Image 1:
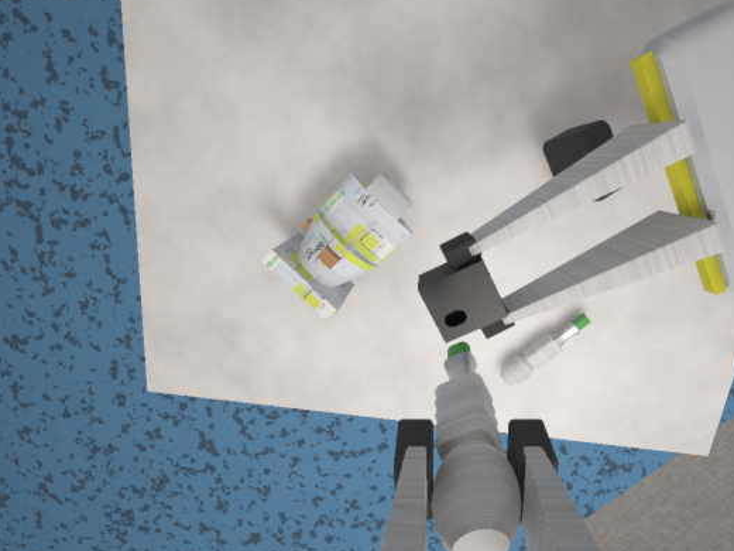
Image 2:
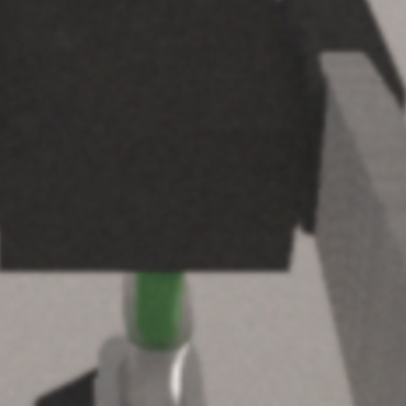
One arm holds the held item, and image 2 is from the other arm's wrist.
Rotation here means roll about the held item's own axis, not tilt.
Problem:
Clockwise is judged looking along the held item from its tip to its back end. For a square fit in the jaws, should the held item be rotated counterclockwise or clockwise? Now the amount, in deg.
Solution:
counterclockwise, 26°
